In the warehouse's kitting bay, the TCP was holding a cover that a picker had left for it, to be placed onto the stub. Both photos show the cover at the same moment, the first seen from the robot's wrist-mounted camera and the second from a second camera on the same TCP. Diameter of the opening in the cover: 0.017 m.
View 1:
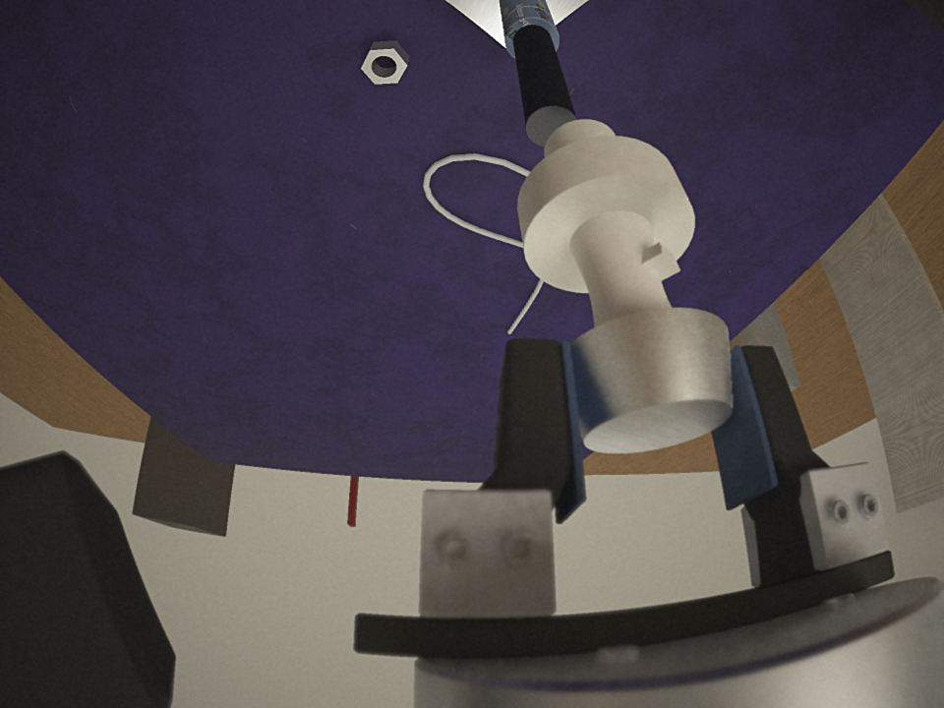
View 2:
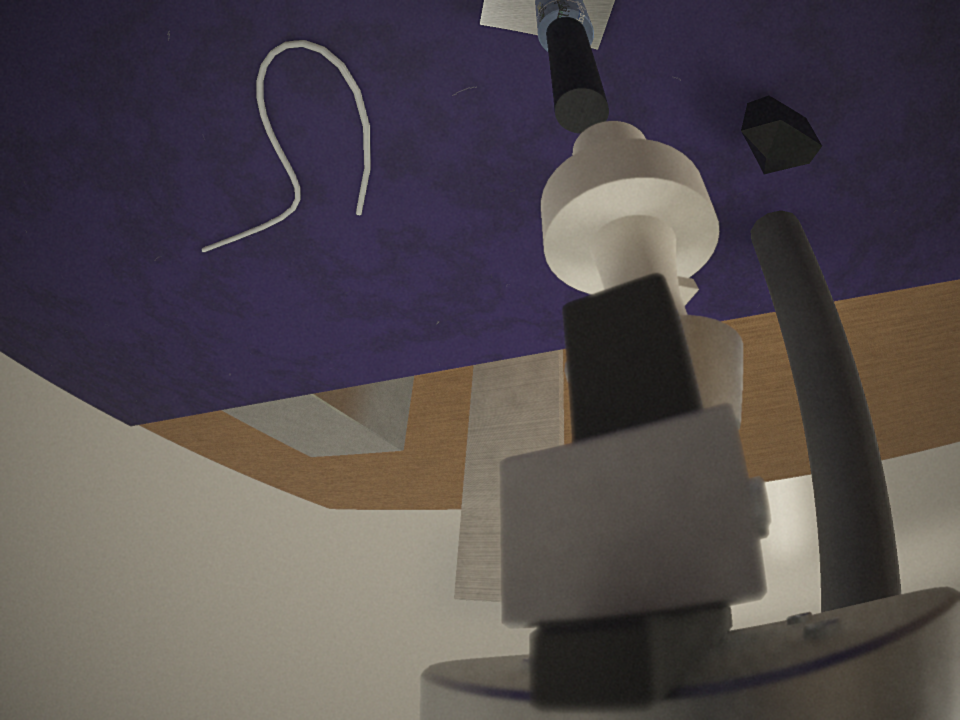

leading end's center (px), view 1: (581, 149)
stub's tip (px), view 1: (552, 127)
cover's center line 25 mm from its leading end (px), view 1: (602, 212)
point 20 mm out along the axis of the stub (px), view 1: (560, 168)
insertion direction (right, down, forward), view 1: [0.00, -0.89, 0.45]
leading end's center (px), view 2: (610, 151)
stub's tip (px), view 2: (582, 111)
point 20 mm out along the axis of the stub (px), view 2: (588, 149)
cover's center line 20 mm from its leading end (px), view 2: (623, 201)
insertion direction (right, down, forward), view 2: [0.07, -0.87, 0.49]
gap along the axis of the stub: 0.0162 m
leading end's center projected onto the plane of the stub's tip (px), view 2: (603, 120)
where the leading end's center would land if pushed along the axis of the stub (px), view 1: (572, 117)
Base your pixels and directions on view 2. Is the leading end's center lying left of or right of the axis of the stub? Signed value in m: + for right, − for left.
+0.0056
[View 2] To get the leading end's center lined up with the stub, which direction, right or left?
left
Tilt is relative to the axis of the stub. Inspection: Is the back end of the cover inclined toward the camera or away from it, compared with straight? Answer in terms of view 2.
The back end is inclined 3° away from the camera.
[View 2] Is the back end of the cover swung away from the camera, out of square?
Yes
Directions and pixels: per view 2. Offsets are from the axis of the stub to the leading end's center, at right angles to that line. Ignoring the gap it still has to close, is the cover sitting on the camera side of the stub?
No
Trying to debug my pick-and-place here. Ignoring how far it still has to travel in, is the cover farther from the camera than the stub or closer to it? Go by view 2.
Farther
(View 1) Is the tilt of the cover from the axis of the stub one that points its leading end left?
yes
